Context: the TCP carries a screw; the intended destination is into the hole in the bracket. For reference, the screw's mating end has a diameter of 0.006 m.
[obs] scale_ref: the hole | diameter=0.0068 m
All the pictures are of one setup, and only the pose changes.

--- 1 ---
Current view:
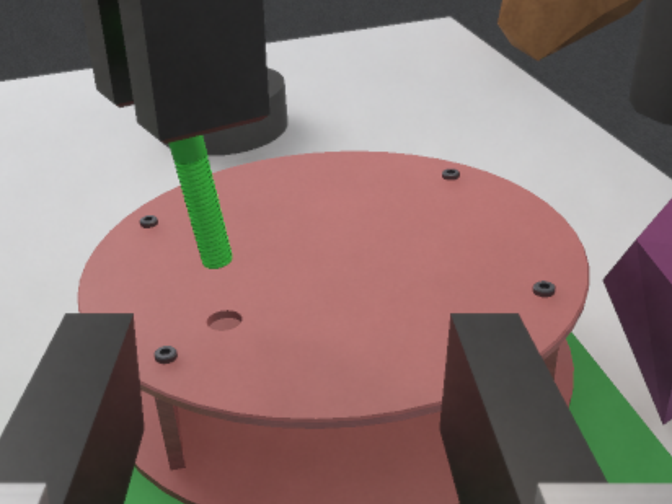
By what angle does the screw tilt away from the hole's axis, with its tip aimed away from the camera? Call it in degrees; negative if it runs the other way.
+3.2
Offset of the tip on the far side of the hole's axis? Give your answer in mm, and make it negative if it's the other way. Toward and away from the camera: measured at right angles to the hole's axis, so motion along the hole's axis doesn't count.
+3.2
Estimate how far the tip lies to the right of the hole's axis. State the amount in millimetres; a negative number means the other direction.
+0.4
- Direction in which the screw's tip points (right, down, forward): [0.16, 0.75, 0.65]

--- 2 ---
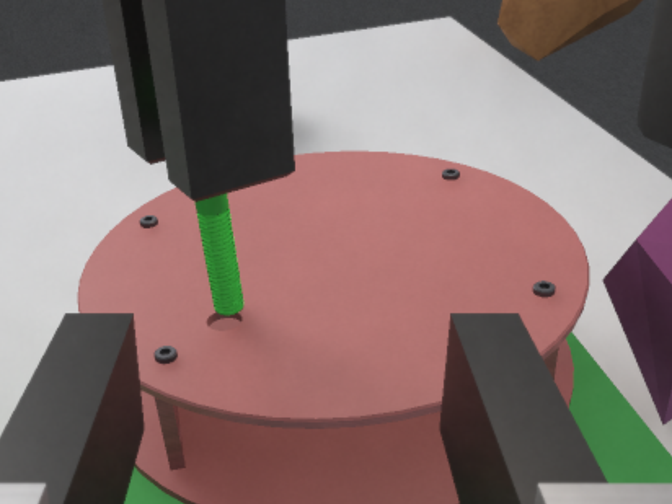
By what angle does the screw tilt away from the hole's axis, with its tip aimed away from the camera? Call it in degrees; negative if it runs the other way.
+2.2
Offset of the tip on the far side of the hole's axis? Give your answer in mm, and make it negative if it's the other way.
+3.0
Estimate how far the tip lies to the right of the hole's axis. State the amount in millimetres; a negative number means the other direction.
+1.3
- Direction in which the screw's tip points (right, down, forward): [0.09, 0.77, 0.63]

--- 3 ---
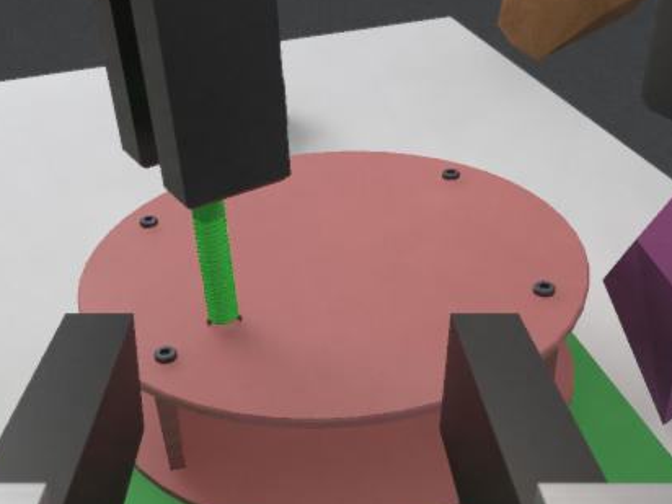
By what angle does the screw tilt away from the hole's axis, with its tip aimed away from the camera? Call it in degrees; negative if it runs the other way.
0.0
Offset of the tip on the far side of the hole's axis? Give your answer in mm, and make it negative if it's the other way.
0.0
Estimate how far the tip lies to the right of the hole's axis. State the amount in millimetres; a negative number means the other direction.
0.0
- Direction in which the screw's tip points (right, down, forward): [0.07, 0.80, 0.60]

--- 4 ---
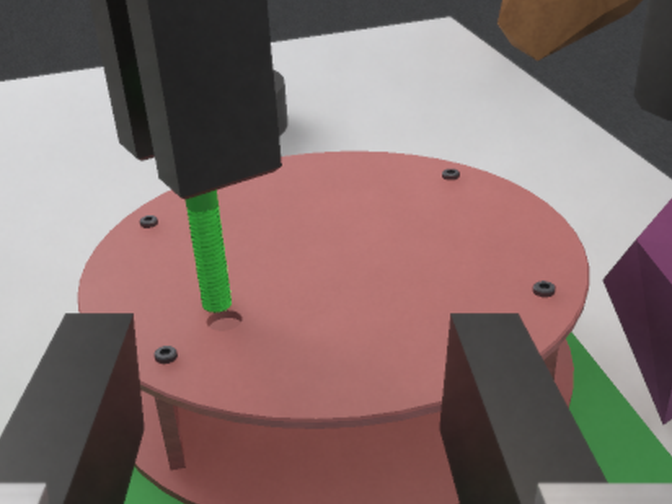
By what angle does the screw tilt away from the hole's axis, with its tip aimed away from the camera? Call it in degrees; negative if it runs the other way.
+0.3
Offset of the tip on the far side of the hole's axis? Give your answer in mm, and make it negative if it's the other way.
+5.5
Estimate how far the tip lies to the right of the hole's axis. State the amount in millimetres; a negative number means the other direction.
-0.9
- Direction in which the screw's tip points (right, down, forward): [0.07, 0.79, 0.60]

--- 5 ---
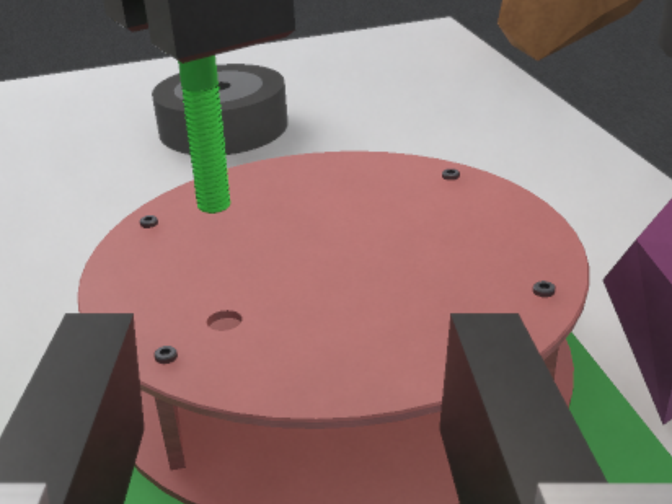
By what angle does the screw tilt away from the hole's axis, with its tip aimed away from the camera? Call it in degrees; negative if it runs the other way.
+3.6
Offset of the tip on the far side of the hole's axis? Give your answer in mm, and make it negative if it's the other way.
-0.3
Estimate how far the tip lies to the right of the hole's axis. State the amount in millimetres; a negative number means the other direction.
+1.1
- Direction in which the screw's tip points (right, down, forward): [0.04, 0.76, 0.65]

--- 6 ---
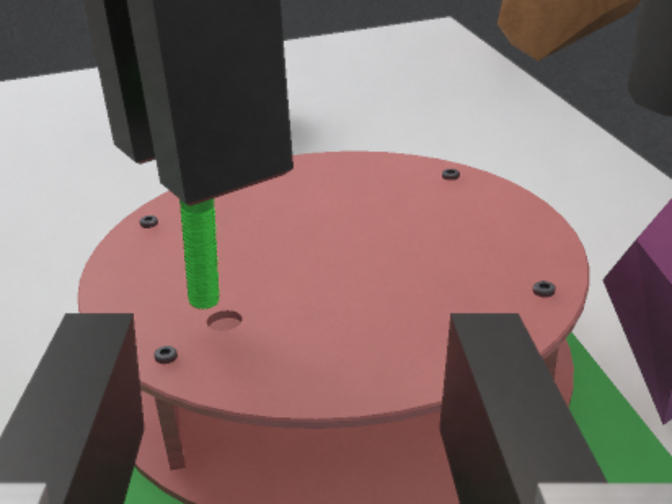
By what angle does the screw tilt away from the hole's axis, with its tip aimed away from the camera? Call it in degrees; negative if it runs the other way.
+9.1
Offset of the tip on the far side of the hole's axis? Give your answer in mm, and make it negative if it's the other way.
+0.6
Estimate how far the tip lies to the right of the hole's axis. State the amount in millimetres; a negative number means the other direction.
-3.2
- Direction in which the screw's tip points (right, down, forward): [-0.02, 0.70, 0.71]

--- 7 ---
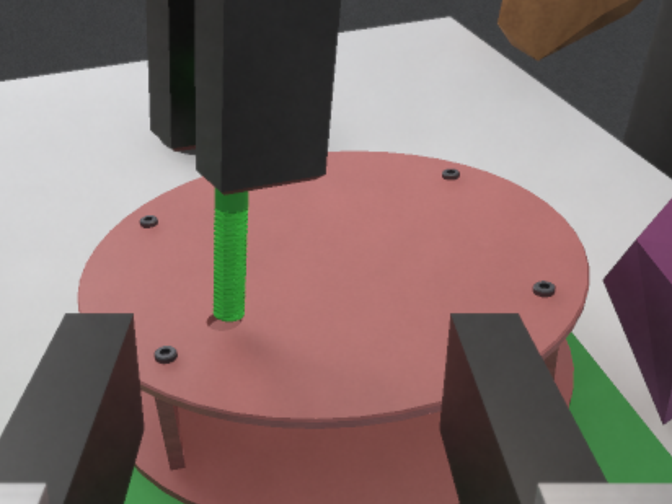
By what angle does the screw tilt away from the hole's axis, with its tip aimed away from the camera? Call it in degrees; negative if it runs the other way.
-1.5
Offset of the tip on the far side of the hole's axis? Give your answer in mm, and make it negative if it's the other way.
-3.1
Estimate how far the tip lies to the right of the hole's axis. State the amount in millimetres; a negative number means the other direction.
+1.0
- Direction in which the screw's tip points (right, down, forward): [-0.06, 0.83, 0.56]

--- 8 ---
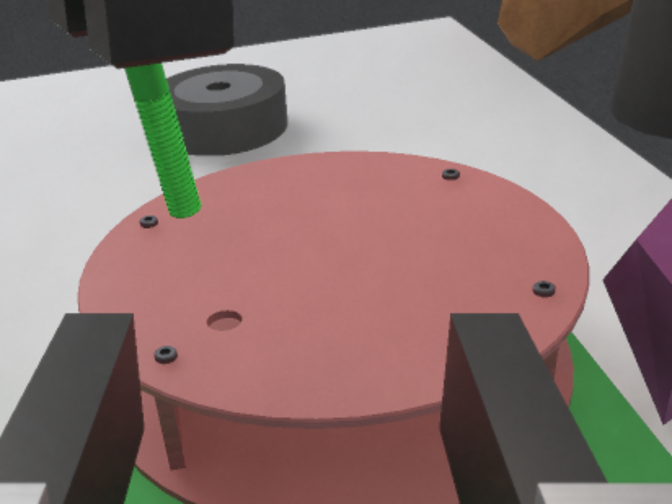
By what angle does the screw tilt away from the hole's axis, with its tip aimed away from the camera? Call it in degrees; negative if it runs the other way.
+3.8
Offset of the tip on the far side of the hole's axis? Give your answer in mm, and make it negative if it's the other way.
+1.1
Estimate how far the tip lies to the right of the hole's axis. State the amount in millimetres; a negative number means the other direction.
-3.8
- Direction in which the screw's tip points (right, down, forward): [0.17, 0.74, 0.66]
